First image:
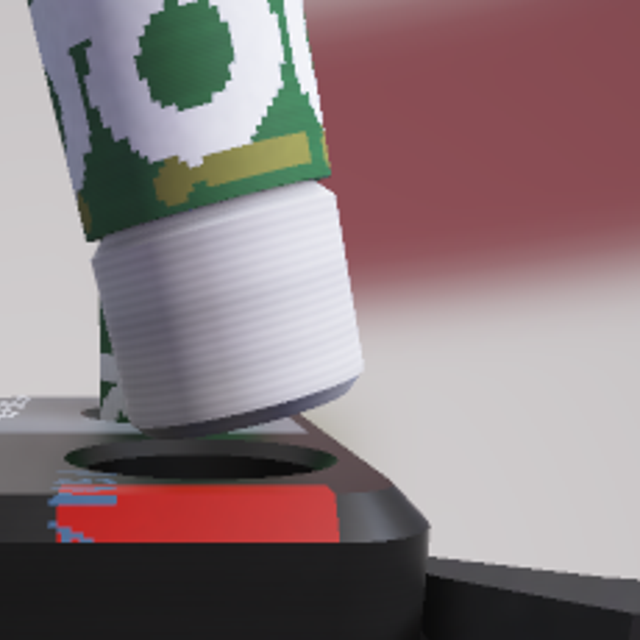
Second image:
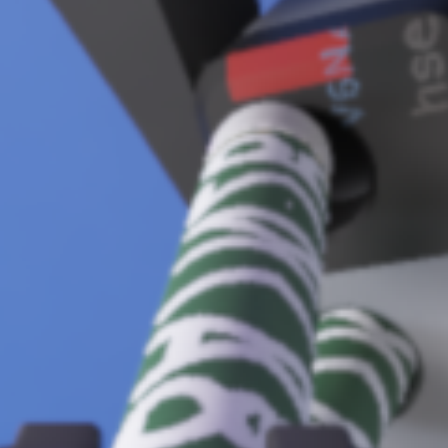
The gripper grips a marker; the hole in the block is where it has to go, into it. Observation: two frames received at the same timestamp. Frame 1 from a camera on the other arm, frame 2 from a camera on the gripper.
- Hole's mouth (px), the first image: [200, 456]
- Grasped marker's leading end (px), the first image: [248, 411]
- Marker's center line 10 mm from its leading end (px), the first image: [212, 239]
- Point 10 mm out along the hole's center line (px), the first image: [203, 293]
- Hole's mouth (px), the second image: [305, 177]
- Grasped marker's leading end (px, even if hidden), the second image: [269, 161]
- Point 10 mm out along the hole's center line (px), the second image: [282, 208]
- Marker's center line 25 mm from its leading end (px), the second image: [255, 232]
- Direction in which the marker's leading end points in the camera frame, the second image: [0.13, -0.53, 0.84]
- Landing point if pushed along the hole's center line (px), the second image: [277, 152]
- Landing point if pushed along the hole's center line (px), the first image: [246, 465]
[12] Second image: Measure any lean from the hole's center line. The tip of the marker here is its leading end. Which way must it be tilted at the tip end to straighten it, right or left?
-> right
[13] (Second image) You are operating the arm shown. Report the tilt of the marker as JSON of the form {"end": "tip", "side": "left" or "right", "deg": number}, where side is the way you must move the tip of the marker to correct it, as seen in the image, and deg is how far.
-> {"end": "tip", "side": "right", "deg": 13}
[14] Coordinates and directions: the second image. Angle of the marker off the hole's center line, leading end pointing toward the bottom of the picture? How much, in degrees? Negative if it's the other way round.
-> 5
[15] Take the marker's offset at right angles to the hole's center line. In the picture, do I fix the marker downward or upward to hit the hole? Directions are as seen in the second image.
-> Fix it downward in the picture.
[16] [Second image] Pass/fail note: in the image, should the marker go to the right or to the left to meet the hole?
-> To the right
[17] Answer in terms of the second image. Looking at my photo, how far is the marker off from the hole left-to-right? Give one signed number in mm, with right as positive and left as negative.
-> -3.7 mm
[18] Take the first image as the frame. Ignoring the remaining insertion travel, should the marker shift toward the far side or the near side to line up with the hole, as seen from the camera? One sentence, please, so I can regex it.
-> It should shift toward the far side.
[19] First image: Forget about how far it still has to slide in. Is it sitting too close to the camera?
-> Yes
